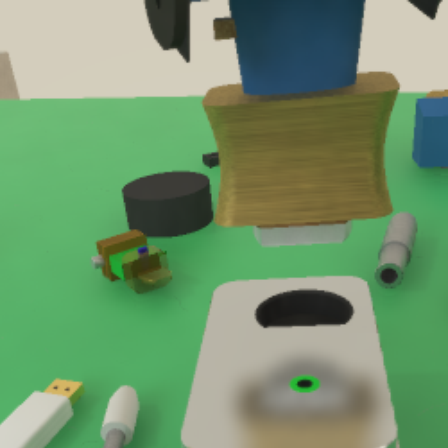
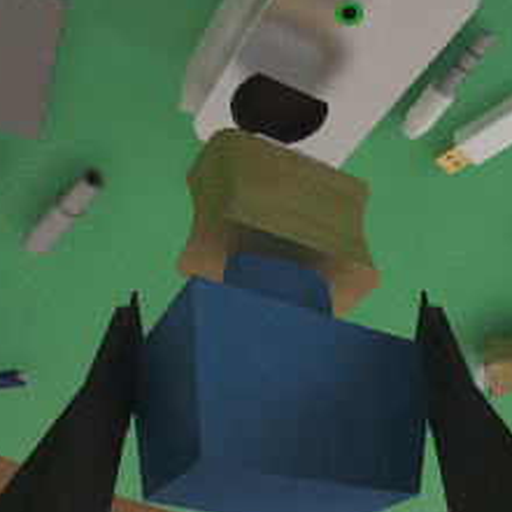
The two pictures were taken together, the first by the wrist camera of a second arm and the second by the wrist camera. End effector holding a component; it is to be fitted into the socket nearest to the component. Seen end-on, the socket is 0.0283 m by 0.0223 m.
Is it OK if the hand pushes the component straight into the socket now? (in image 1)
Yes. It's lined up and straight, so push it straight in.
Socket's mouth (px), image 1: (303,311)
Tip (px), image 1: (302,234)
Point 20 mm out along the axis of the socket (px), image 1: (302,250)
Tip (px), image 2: (278,164)
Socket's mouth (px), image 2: (279,108)
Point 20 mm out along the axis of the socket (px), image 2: (279,152)
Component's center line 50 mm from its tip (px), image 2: (279,315)
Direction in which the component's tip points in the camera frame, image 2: [0.00, -0.77, 0.64]
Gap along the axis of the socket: 24.9 mm
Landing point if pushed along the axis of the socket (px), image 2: (278,108)
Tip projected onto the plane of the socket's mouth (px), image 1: (304,311)
